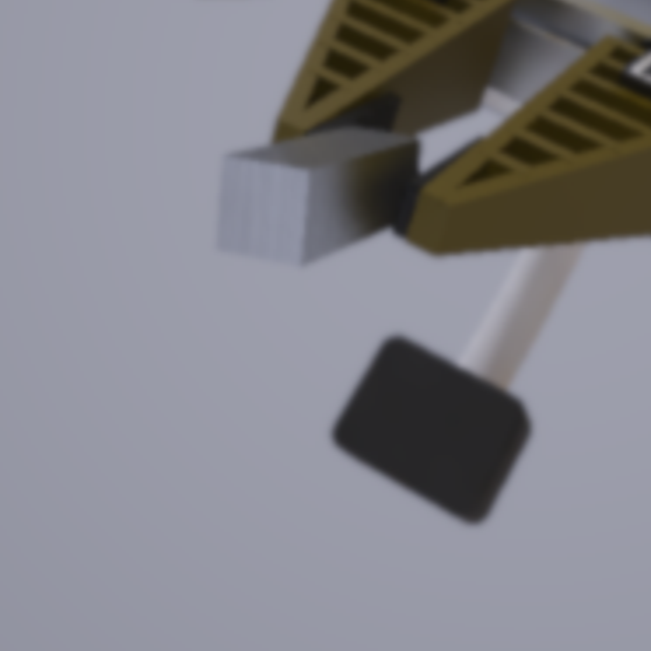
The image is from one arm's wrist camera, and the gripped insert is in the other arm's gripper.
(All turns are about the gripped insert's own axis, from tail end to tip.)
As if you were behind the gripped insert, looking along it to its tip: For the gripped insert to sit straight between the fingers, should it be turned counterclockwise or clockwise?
Counterclockwise
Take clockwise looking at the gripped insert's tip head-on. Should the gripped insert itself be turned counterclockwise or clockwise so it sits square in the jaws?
Clockwise
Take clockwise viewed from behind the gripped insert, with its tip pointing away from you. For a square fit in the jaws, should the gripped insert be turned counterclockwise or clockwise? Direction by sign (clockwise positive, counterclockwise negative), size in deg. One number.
-16
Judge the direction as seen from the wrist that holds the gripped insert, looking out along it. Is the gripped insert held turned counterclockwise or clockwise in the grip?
Clockwise
